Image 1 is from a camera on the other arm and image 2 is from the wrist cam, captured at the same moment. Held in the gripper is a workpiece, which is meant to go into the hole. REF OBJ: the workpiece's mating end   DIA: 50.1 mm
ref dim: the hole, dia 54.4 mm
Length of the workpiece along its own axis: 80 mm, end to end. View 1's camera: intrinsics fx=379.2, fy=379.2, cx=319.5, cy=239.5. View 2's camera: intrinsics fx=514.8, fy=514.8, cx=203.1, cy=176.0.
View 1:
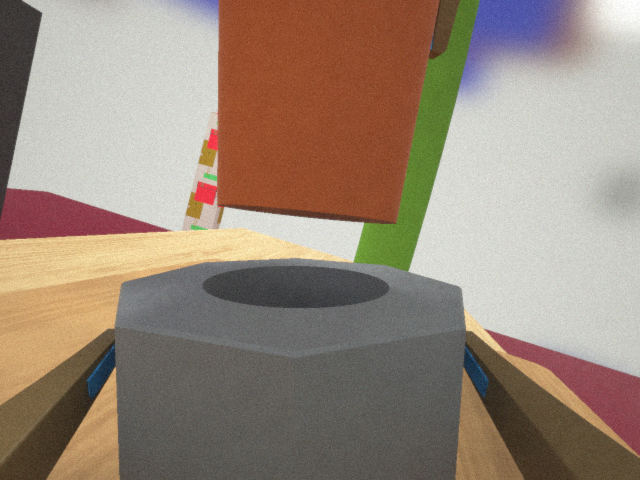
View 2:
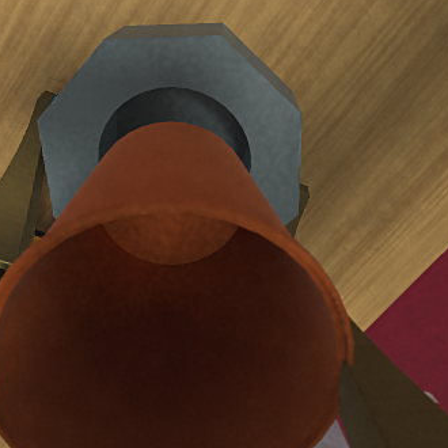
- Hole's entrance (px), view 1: (297, 282)
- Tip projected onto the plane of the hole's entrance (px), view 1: (305, 284)
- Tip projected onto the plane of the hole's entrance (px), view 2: (177, 172)
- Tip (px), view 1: (307, 215)
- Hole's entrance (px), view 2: (174, 162)

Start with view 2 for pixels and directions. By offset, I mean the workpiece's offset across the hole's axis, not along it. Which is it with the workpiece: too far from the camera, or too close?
Too far from the camera, 3.4 mm.
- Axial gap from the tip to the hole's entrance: 20.2 mm

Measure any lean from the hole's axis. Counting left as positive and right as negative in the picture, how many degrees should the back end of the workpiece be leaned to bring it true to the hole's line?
5°

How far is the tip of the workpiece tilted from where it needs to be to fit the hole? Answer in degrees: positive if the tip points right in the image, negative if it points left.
-5°
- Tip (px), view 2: (171, 197)
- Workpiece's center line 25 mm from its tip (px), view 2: (170, 233)
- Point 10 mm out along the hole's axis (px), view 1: (297, 248)
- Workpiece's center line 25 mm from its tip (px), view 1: (316, 127)
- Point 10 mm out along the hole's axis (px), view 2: (171, 173)

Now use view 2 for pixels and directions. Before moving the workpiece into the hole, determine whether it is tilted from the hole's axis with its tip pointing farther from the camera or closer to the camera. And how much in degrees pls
4° farther

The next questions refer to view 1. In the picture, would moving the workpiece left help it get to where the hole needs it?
Yes
